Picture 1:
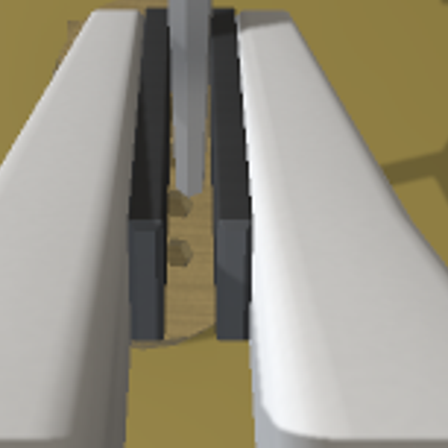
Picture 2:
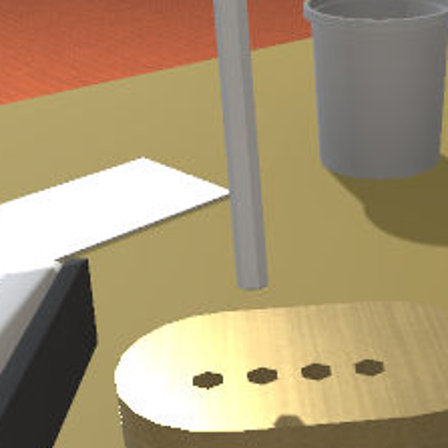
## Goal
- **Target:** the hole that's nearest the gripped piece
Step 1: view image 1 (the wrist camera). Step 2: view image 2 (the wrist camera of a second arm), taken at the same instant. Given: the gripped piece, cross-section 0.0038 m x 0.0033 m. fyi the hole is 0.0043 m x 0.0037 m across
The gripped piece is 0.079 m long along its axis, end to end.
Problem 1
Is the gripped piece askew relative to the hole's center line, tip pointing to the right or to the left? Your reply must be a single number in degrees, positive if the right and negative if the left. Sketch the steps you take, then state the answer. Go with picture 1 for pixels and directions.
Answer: Tip at [190, 183]
50 mm back along its center line: [190, 35]
If it were straight, that would be at [326, 34]
The difference has a component of 131.9 px to the left
At about 11.04 px/mm, that's 131.9 / 11.04 = 11.9 mm
Its rear end leans asin(11.9 / 50) = 14° that way, so its tip points to the right
Final answer: 14
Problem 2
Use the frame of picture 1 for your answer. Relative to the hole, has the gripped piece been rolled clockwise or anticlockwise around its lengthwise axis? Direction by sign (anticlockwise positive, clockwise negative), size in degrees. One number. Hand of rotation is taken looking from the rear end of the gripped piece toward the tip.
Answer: 20
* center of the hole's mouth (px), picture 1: [178, 203]
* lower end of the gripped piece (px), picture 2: [253, 287]
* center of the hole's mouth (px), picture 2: [262, 375]
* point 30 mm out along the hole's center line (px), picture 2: [249, 147]
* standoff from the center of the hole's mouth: 11.9 mm
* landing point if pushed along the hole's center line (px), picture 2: [258, 370]
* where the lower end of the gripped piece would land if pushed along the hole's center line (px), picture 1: [169, 206]
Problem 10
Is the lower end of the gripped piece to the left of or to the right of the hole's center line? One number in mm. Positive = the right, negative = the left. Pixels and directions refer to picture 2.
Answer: -0.5
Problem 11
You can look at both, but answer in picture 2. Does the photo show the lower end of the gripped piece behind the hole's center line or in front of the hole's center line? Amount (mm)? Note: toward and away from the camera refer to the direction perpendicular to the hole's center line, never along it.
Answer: 1.2 mm behind
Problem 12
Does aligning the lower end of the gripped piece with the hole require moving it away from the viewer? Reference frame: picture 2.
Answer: no
